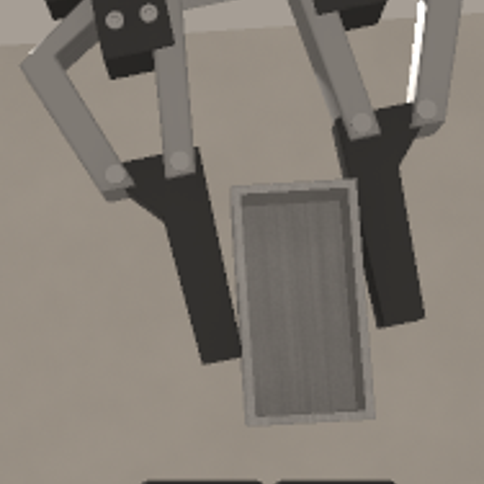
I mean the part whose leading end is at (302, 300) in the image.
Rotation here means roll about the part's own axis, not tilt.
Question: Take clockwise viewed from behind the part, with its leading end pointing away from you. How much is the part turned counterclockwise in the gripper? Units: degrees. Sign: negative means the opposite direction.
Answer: 8
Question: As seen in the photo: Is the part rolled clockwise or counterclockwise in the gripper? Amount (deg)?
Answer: clockwise, 8°
